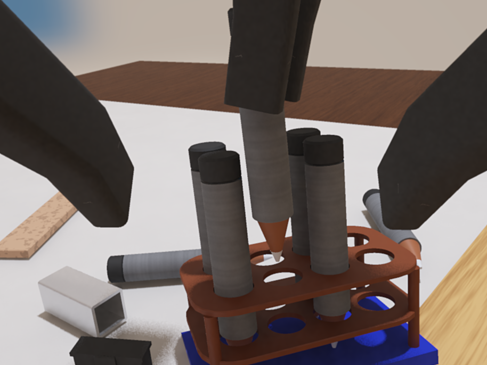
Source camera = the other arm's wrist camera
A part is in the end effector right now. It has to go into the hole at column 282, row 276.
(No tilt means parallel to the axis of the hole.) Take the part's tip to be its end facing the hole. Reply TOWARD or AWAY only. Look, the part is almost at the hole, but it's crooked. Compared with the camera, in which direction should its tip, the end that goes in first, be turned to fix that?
TOWARD
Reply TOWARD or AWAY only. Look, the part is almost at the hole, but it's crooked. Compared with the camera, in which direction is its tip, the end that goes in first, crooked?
AWAY
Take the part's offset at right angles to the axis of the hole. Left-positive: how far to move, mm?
-1.6 mm
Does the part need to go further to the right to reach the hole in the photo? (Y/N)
Y
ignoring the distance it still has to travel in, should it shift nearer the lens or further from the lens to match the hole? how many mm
further from the lens, 9.1 mm
